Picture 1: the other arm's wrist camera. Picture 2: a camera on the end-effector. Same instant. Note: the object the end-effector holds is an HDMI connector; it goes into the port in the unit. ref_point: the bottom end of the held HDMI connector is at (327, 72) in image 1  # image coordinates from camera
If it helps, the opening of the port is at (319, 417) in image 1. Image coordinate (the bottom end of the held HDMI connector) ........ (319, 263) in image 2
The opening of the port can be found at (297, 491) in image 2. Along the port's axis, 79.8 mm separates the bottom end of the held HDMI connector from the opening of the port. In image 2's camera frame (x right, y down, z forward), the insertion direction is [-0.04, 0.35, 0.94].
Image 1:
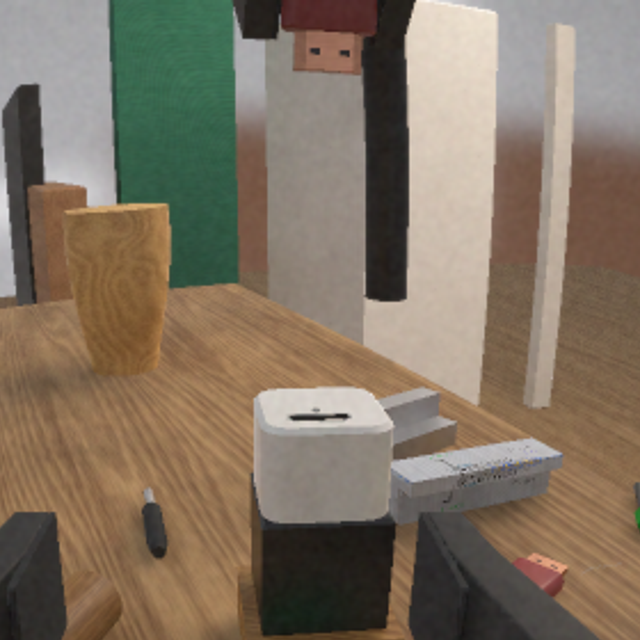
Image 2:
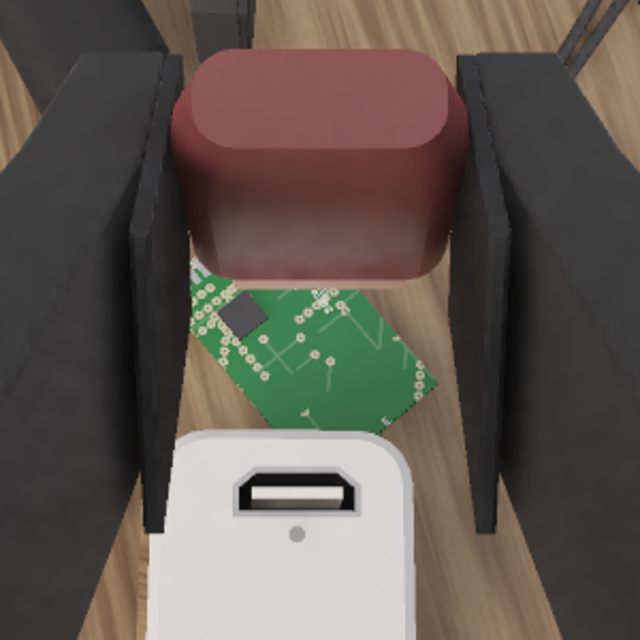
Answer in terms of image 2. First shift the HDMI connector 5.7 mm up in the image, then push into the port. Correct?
Not yet. That move goes the wrong way. Tilt the HDMI connector's top 2° right, pivoting on its leading end. Shift the HDMI connector 5.7 mm down in the image. Then push it straight in.
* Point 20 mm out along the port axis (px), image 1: (321, 336)
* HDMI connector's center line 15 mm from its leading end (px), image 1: (329, 5)
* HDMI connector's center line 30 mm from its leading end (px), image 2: (319, 136)
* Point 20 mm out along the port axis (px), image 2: (301, 462)
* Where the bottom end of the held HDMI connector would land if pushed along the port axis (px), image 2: (295, 445)
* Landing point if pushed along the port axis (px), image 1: (324, 426)
